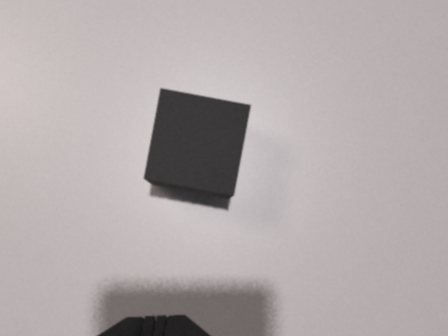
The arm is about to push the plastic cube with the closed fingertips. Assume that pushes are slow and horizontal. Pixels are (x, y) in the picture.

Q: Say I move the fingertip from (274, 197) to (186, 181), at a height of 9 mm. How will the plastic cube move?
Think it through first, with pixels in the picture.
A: In the picture, it goes mostly left.
The center of mass is at (197, 148).
The push's line passes below the center of mass.
Pushing left, below the center of mass, turns it clockwise.
Answer: It slides, and turns clockwise by about 60° (seen from above).
